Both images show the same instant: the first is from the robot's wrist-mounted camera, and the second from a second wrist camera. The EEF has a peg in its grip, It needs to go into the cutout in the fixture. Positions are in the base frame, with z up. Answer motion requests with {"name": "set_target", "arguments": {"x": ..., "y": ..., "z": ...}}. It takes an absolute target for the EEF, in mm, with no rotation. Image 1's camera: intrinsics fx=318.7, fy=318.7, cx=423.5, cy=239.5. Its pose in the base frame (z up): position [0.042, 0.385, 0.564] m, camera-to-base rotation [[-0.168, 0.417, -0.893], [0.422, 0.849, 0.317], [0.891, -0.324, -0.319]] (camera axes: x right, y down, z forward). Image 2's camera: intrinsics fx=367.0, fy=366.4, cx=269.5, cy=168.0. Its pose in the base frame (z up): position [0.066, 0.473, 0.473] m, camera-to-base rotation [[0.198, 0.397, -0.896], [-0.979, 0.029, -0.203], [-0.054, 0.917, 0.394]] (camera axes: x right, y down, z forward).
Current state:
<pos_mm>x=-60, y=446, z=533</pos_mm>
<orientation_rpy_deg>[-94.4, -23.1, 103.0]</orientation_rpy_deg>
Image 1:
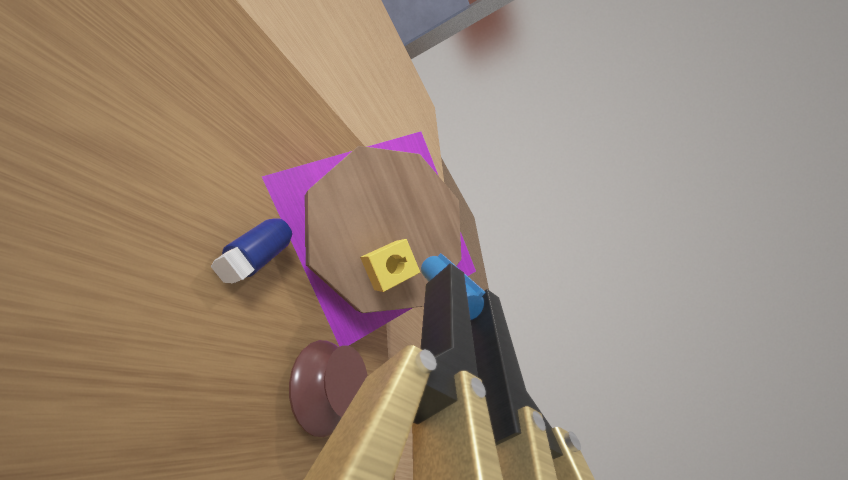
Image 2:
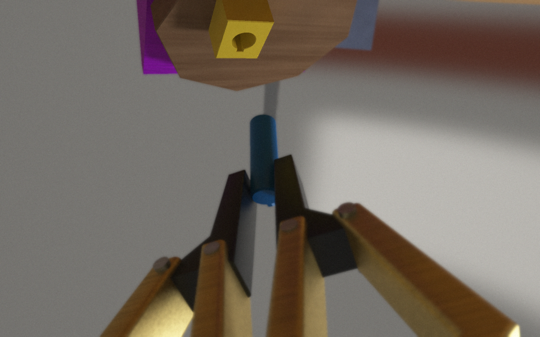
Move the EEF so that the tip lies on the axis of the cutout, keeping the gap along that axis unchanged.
{"name": "set_target", "arguments": {"x": -60, "y": 445, "z": 533}}

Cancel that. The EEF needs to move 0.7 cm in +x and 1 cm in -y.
{"name": "set_target", "arguments": {"x": -53, "y": 436, "z": 533}}
